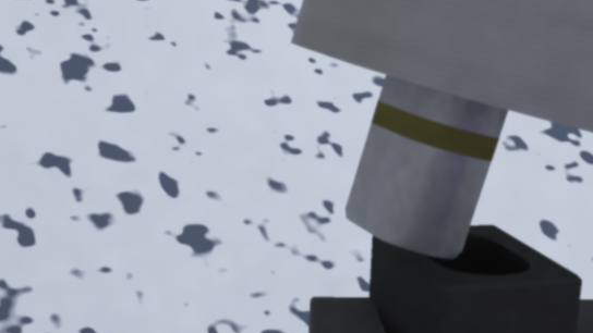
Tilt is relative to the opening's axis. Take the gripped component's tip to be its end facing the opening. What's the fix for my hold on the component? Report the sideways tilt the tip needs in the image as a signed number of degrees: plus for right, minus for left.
13.6°
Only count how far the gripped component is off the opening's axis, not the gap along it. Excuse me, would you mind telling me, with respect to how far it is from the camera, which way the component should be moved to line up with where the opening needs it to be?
Farther from the camera
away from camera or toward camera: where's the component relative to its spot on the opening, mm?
toward camera, 6.3 mm
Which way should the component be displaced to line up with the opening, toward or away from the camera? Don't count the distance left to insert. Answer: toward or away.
away
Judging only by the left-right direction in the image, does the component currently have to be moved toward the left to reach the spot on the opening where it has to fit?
No
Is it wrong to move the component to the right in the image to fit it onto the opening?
No
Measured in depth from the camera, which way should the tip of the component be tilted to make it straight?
Away from the camera
